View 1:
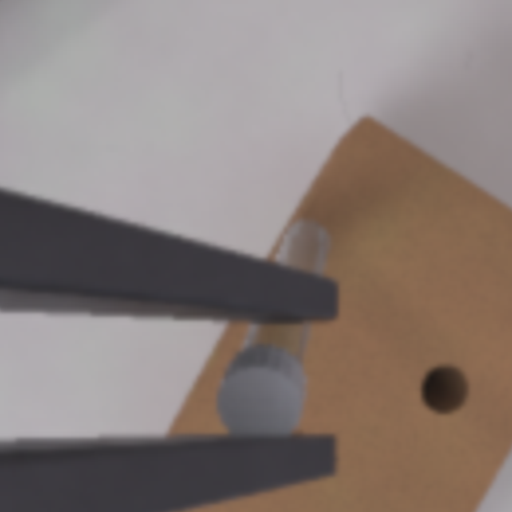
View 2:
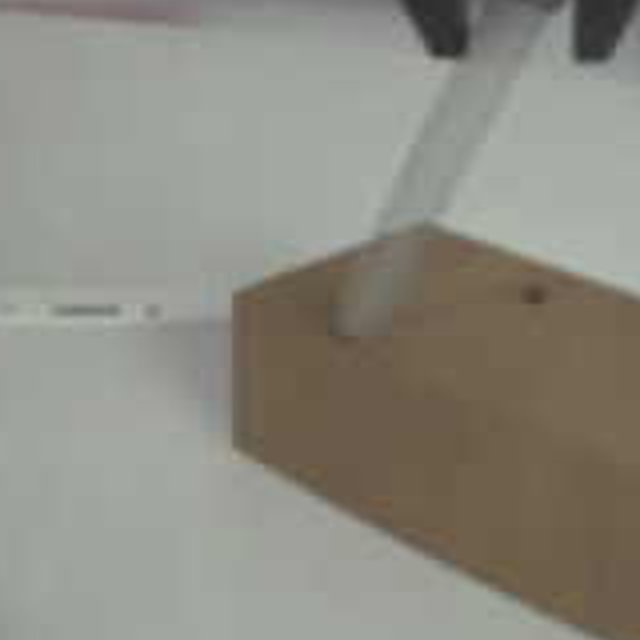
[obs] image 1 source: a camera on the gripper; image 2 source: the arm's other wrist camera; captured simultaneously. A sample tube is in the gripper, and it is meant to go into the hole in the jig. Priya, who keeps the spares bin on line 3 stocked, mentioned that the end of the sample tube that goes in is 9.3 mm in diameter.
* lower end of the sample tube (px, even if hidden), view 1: [307, 240]
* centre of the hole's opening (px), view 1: [444, 389]
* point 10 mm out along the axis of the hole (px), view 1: [456, 395]
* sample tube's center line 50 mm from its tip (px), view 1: [279, 333]
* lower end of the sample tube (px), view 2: [357, 324]
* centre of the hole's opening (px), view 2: [523, 294]
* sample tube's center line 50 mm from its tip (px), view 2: [473, 93]
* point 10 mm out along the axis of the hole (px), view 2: [530, 250]
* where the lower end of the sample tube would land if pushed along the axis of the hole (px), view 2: [356, 337]
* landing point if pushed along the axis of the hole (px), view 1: [305, 241]
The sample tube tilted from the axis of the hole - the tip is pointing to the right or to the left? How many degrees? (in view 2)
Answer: left, 18.3°
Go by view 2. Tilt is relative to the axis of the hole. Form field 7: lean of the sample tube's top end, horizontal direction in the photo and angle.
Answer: Right, 18.3°
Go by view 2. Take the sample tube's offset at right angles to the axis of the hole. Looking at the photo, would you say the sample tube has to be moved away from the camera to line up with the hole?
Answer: Yes
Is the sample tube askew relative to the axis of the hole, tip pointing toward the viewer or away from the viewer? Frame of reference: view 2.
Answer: away
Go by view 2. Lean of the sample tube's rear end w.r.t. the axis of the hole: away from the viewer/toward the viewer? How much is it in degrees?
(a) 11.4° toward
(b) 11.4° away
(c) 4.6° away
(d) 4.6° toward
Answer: a
